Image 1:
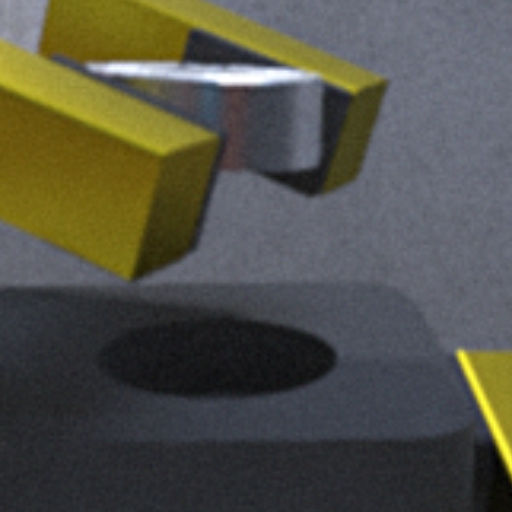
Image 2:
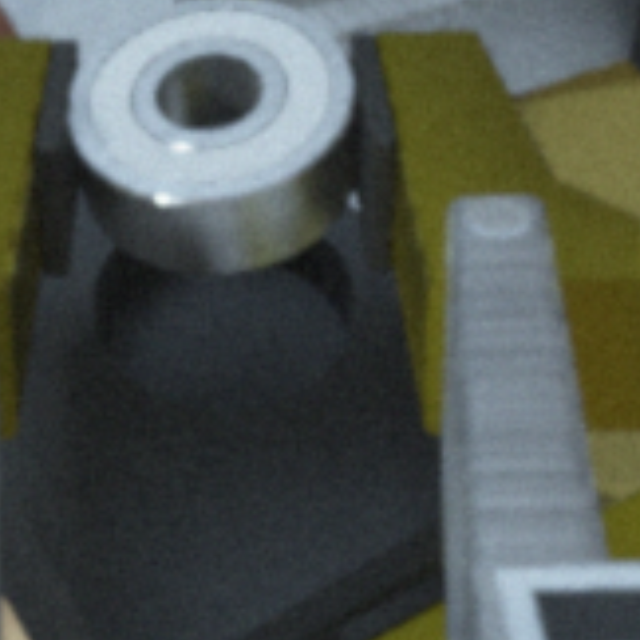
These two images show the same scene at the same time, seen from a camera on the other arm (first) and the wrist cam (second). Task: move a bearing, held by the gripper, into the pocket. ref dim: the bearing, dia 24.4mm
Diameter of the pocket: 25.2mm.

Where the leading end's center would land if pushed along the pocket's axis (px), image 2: (223, 315)
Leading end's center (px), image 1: (198, 157)
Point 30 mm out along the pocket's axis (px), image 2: (220, 71)
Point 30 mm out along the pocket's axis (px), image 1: (214, 69)
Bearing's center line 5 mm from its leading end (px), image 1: (200, 108)
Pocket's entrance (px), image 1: (217, 355)
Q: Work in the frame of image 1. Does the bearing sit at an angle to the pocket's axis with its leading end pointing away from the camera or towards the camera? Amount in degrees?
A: 5 degrees towards
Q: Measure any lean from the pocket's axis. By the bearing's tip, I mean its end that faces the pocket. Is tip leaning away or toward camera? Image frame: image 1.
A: toward
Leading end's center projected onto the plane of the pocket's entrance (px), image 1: (200, 352)
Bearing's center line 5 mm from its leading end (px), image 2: (214, 122)
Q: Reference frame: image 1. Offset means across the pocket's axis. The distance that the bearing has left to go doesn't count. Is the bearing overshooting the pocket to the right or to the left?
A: left
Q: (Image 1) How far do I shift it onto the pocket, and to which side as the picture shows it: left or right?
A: 1.7 mm to the right
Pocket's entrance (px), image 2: (223, 298)
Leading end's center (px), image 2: (221, 162)
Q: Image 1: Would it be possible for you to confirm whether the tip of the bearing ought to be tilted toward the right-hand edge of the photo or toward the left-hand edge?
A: It ought to be tilted toward the right-hand edge.
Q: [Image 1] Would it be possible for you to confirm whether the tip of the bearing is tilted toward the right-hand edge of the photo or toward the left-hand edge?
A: It is tilted toward the left-hand edge.
